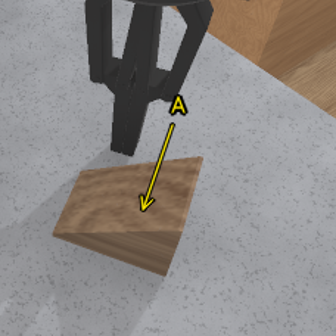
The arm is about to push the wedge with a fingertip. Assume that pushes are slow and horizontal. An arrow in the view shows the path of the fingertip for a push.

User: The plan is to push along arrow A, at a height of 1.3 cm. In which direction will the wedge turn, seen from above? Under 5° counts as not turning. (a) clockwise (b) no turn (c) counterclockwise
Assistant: b
